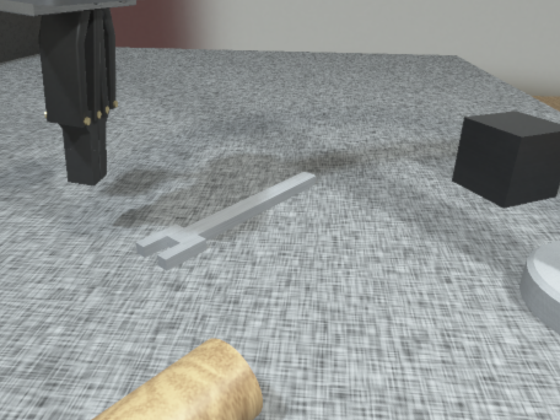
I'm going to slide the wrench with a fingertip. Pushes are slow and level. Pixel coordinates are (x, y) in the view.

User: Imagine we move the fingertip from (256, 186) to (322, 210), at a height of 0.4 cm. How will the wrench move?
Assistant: It slides, and turns clockwise by about 35° (seen from above).
